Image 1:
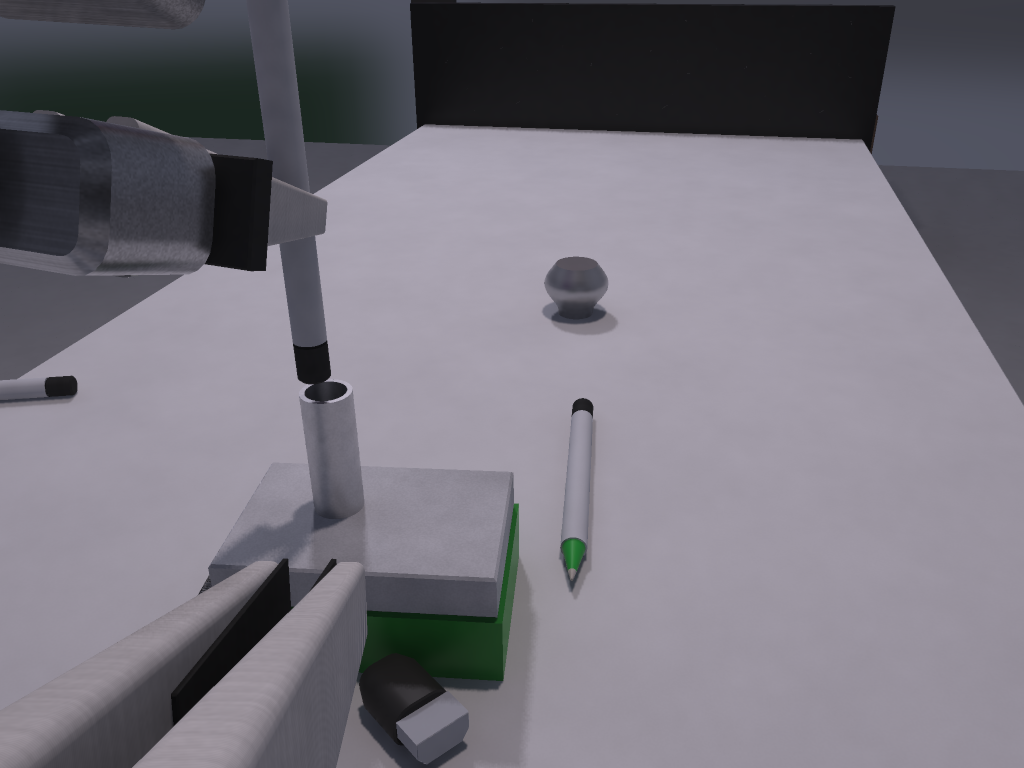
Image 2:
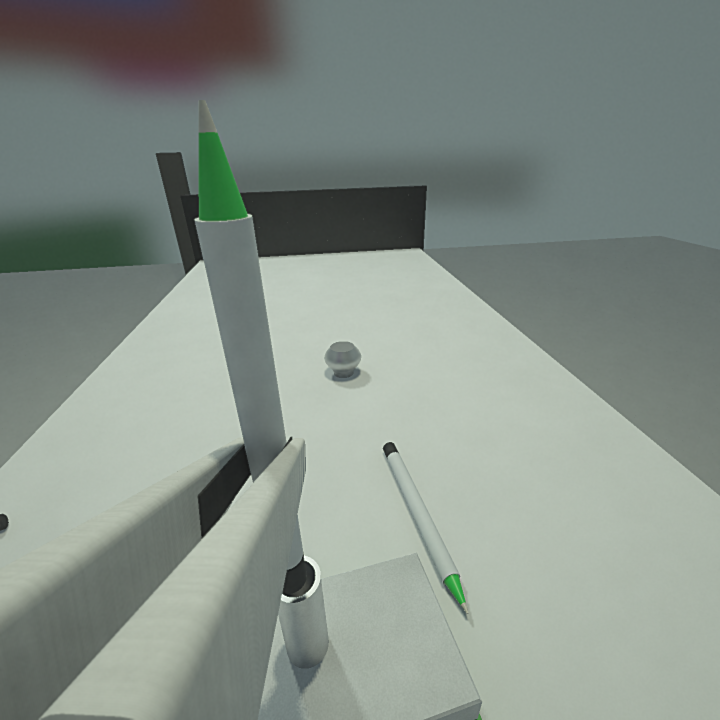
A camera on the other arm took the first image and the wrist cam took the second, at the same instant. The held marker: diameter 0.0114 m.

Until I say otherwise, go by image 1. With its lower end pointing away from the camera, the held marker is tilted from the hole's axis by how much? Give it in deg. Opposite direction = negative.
0.0
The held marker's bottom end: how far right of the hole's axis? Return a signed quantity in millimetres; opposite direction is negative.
-3.2
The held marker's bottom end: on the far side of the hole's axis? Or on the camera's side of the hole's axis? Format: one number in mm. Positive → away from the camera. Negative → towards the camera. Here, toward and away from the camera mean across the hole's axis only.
-4.4
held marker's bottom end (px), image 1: [314, 378]
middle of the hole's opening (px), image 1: [325, 391]
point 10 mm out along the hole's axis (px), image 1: [322, 365]
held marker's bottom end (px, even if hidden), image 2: [291, 579]
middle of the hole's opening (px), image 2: [296, 577]
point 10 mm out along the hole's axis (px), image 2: [293, 561]
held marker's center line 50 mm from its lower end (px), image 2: [272, 479]
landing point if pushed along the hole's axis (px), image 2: [293, 592]
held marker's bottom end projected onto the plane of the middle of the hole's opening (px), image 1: [317, 398]
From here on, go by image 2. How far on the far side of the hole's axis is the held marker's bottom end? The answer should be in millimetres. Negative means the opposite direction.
-5.2
